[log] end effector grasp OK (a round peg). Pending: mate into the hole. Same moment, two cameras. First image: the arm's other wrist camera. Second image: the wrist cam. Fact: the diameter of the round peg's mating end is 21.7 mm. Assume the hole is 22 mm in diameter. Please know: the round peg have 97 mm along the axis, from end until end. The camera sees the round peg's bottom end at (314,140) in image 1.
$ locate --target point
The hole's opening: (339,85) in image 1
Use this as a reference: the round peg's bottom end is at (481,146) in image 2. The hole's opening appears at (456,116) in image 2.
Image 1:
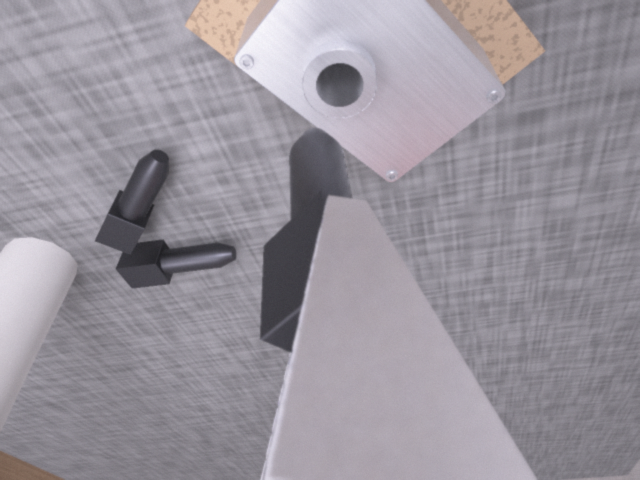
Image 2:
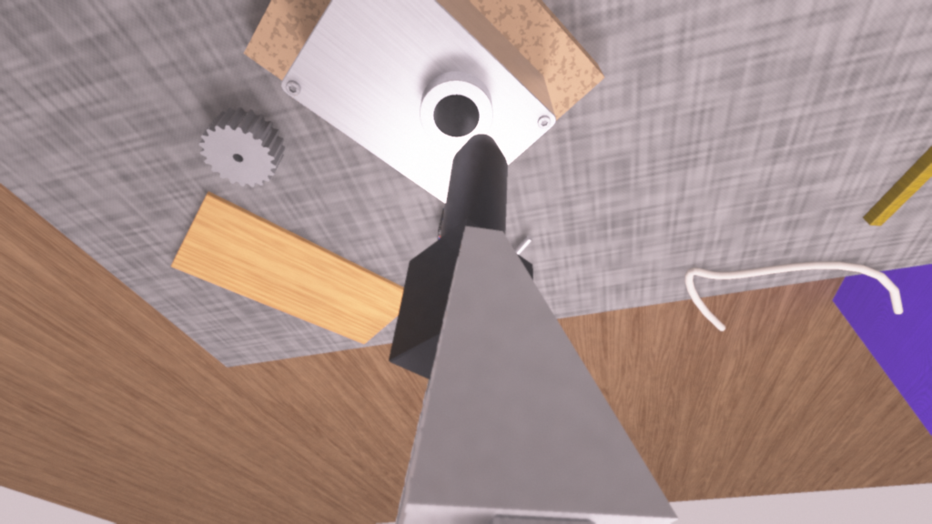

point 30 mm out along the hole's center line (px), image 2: (455,151)
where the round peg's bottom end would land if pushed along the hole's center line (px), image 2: (479,104)
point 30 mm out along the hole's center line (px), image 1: (340,121)

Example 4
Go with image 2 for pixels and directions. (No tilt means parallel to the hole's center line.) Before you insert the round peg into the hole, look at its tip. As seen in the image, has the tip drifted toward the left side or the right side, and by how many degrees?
The right side, 5 degrees

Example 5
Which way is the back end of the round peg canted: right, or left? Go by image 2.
It's canted left.
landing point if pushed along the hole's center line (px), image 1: (316,97)

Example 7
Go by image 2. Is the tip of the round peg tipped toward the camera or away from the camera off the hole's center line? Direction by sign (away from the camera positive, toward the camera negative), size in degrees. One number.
-4

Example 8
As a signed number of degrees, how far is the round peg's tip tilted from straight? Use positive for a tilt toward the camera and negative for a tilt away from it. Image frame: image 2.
+4°

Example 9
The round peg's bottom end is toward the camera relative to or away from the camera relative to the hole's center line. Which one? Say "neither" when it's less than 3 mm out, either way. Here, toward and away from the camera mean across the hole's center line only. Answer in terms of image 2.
toward

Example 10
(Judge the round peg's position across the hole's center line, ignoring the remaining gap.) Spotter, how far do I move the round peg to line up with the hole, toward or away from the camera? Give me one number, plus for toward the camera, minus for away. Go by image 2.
-5.7 mm
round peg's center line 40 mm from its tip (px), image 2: (474,216)
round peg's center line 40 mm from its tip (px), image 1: (321,199)
